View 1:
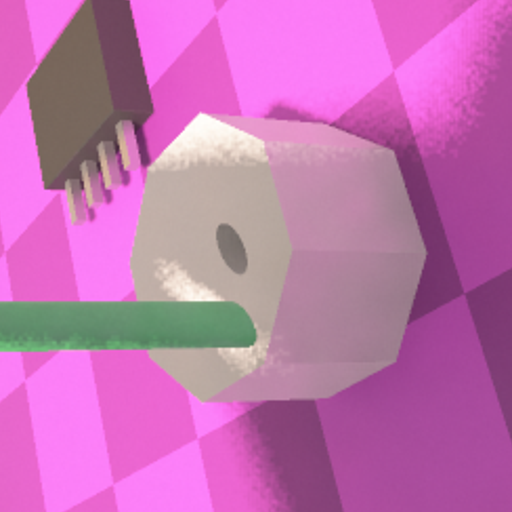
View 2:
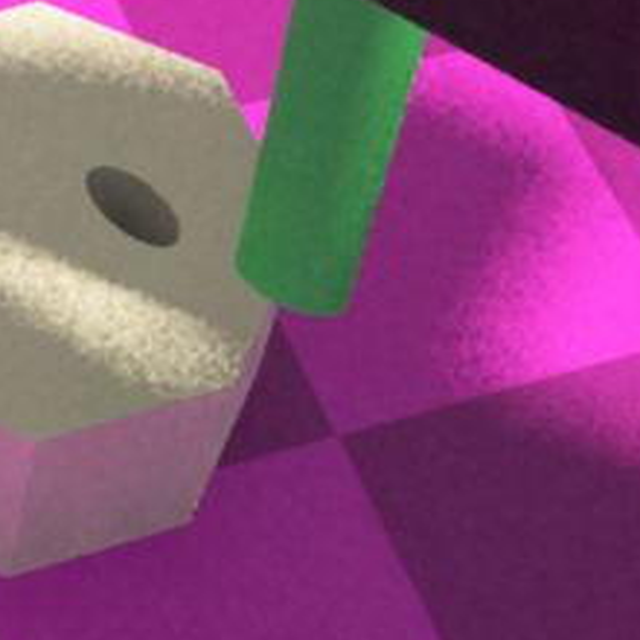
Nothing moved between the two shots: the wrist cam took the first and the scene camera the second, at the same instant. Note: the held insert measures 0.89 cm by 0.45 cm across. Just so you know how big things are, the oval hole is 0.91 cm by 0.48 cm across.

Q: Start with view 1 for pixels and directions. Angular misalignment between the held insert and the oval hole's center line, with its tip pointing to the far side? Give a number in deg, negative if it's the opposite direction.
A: -2

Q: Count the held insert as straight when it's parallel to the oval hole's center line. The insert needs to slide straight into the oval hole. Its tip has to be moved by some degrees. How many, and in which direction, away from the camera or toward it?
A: 2 degrees, away from the camera.

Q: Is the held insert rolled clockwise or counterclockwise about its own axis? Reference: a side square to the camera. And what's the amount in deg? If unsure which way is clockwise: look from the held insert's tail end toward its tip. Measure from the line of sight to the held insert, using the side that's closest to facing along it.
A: Clockwise, 29 deg

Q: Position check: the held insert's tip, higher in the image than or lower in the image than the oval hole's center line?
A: Lower

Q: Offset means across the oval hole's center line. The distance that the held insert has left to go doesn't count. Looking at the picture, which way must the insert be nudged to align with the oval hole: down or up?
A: Up

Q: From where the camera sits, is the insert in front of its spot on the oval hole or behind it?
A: in front

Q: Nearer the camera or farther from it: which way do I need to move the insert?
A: Farther from it.

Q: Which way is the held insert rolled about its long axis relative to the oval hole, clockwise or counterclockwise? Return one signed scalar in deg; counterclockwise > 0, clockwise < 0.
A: 17

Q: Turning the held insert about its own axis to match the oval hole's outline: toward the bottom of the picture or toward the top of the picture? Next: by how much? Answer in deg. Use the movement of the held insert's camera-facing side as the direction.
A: Down, 17 deg

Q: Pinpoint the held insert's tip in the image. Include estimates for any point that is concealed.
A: (238, 323)

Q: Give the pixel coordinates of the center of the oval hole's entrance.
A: (231, 248)

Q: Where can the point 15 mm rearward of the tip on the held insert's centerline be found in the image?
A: (131, 324)

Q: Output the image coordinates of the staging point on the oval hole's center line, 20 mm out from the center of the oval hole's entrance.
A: (102, 244)

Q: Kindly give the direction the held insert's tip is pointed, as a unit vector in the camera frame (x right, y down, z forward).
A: [0.93, 0.00, 0.37]

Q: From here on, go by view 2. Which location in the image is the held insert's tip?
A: (291, 281)

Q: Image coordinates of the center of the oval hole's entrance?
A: (133, 206)

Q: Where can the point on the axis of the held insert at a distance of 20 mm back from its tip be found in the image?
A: (332, 123)

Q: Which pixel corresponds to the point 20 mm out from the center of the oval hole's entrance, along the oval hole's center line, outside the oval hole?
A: (169, 50)

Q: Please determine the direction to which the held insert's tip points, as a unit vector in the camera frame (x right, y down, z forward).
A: [0.04, 0.59, 0.81]

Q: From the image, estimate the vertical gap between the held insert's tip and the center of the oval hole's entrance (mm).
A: 6 mm

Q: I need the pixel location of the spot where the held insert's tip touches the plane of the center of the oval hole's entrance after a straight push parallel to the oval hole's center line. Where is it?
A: (276, 327)

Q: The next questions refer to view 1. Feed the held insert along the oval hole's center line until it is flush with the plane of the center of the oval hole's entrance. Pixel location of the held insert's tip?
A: (279, 323)

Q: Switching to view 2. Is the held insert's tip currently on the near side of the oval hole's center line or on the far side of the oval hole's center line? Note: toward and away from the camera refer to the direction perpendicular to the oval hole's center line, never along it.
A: Near side

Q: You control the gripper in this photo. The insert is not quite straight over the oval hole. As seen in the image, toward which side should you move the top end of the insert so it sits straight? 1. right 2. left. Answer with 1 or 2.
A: 1

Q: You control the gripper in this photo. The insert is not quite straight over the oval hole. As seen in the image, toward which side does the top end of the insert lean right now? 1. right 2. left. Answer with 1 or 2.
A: 2
